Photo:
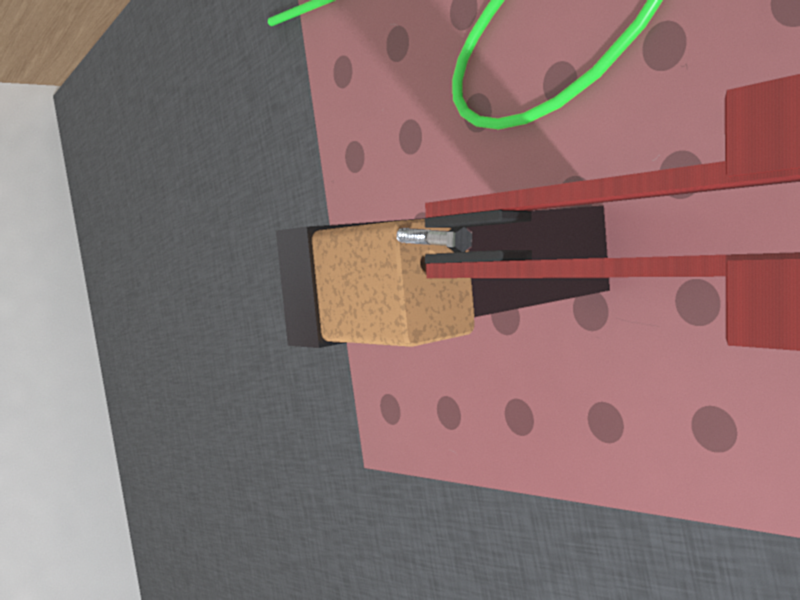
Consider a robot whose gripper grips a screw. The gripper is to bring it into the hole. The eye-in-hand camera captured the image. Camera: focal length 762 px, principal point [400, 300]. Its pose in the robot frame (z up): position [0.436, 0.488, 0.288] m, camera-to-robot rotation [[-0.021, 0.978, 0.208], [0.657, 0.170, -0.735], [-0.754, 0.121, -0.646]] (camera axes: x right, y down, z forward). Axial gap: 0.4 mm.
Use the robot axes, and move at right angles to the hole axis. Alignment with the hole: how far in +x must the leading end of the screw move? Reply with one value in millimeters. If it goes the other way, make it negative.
8.2
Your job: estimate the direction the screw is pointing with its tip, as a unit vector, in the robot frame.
[0.07, -1.00, -0.07]
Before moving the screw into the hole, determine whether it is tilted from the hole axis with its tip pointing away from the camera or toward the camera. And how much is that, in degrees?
away, 4°
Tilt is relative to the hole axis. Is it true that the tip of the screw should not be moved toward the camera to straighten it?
No
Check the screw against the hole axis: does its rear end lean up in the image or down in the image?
down
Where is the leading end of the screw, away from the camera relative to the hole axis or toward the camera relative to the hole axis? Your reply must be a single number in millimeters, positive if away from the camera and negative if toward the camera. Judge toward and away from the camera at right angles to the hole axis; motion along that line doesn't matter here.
-9.6
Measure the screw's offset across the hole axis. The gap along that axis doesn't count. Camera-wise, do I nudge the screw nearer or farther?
farther
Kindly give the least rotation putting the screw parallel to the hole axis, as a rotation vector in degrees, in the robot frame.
[-4, -1, 6]
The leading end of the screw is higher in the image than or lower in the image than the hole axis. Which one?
higher
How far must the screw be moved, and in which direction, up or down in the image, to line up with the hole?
8.1 mm down
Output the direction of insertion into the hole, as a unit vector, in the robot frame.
[0.17, -0.99, 0.00]
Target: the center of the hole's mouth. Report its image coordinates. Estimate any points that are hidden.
[429, 262]
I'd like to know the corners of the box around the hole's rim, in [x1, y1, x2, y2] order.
[422, 253, 436, 272]
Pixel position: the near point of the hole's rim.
[422, 263]
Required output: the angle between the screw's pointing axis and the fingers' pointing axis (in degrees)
6°
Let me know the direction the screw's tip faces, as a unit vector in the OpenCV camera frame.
[-0.60, -0.11, 0.79]
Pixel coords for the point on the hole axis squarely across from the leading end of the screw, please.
[430, 262]
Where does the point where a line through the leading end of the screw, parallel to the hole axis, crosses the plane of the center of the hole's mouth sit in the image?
[401, 235]
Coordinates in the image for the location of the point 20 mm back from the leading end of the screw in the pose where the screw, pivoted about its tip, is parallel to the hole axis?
[454, 229]
